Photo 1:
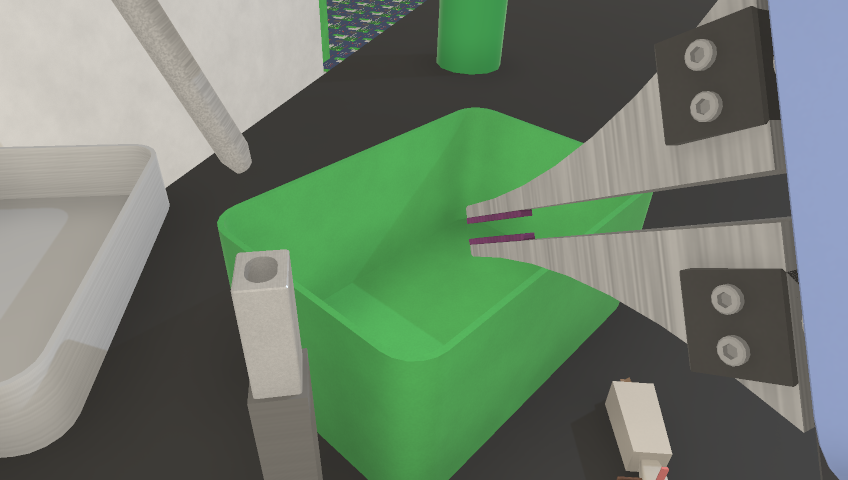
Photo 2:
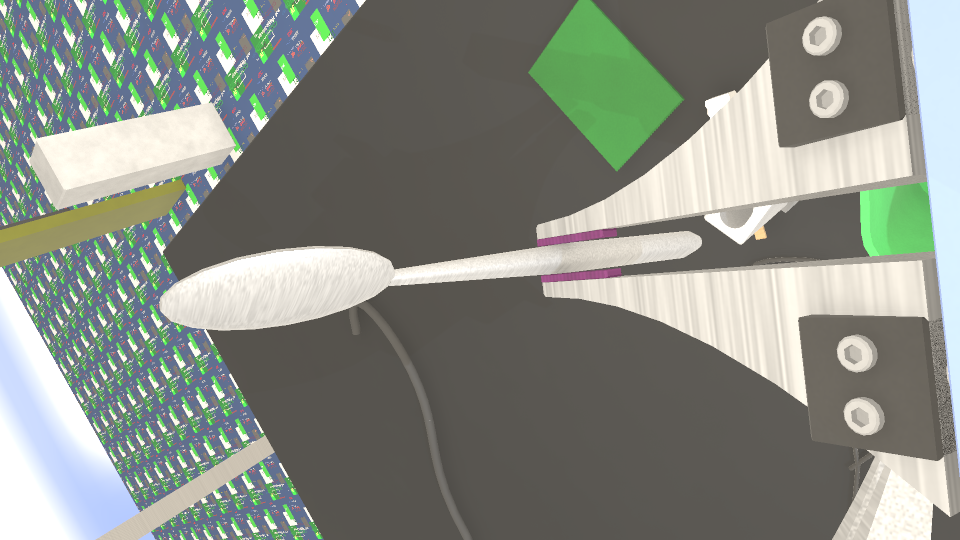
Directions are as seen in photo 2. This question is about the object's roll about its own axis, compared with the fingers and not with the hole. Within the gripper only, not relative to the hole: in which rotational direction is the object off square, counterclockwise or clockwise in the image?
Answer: Counterclockwise

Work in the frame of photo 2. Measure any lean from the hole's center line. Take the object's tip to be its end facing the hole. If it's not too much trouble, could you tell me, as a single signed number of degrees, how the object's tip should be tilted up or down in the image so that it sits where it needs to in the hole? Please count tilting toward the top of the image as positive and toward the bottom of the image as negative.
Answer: +8°

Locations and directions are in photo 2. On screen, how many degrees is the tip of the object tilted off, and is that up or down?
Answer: 8°, down

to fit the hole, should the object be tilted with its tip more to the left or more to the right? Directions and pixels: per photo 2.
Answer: left

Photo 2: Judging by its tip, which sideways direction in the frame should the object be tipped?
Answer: Left

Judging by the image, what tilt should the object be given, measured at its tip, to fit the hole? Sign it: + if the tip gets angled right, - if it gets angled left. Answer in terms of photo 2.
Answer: -20°

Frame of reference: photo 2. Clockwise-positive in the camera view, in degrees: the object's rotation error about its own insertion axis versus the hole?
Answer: 15°

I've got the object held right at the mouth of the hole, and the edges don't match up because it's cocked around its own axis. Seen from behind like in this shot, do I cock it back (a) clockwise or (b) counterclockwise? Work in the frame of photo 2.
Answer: b
